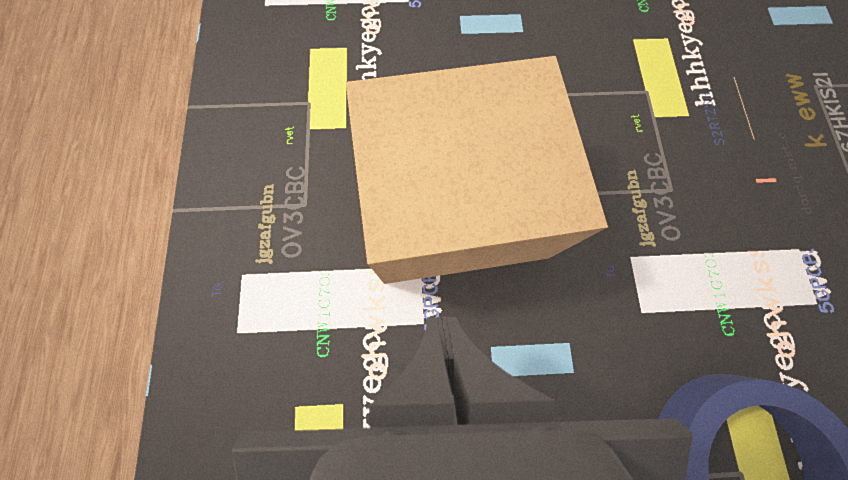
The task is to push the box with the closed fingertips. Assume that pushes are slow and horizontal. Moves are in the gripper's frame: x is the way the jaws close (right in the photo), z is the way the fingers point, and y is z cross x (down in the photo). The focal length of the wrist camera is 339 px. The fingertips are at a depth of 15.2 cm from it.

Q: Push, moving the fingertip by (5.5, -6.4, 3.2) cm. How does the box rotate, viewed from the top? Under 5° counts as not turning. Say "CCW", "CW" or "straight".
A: CCW
